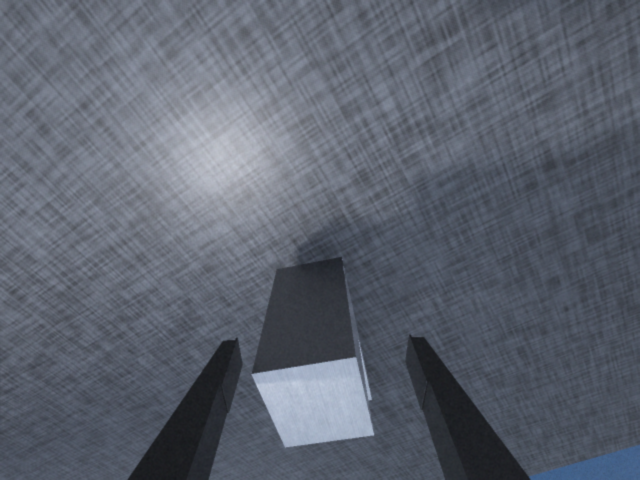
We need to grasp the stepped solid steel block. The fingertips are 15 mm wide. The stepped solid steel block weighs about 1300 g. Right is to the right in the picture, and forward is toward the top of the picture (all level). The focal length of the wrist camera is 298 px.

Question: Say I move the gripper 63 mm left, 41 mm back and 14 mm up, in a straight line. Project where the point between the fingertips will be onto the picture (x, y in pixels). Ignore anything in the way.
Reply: (171, 448)

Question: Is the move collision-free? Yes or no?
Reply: No

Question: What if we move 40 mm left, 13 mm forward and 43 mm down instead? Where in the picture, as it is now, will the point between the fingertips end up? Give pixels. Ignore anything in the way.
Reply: (243, 265)

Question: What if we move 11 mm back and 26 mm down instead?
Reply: (323, 325)

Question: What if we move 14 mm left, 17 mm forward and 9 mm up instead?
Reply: (282, 333)

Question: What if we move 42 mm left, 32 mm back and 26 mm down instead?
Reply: (242, 357)

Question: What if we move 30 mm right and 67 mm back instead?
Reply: (383, 449)

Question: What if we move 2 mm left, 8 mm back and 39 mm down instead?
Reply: (318, 304)

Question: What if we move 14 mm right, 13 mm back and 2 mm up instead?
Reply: (358, 376)
